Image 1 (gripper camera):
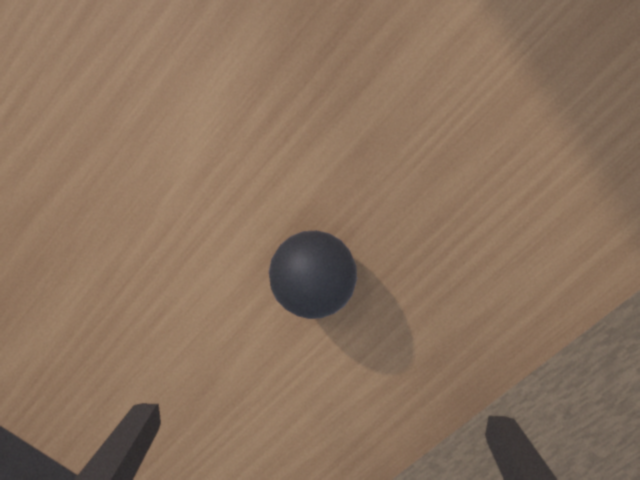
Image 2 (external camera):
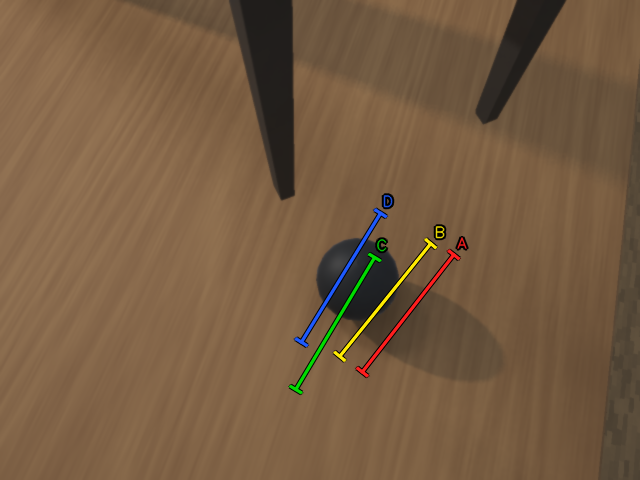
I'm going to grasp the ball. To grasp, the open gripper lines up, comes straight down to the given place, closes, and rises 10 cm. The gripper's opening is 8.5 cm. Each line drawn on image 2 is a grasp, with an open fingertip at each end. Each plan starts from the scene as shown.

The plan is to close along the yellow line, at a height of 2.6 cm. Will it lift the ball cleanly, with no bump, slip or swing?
No.

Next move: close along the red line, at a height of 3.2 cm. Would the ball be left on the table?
Yes.

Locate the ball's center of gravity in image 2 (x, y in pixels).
(357, 279)
